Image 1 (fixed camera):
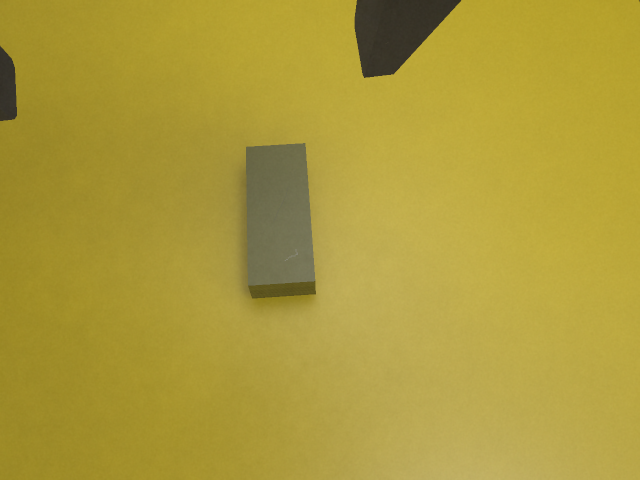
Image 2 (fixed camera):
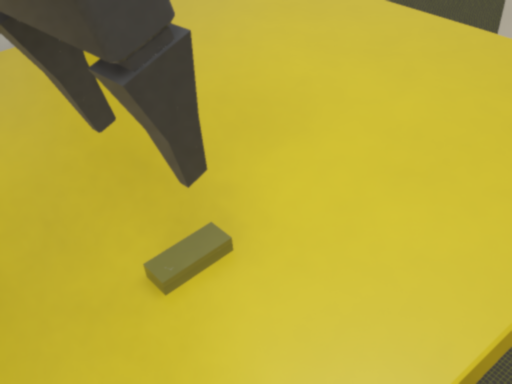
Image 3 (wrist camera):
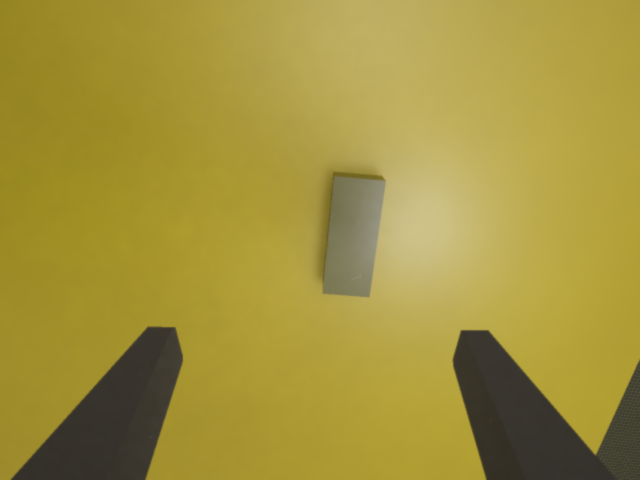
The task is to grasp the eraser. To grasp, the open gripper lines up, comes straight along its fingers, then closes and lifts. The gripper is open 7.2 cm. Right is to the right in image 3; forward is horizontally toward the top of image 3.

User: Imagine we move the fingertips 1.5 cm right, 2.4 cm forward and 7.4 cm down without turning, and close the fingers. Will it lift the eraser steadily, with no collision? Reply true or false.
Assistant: true

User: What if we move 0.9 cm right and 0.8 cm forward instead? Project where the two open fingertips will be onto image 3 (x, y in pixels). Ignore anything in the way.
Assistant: (211, 313) and (495, 316)

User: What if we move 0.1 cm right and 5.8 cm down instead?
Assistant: (229, 259) and (413, 261)
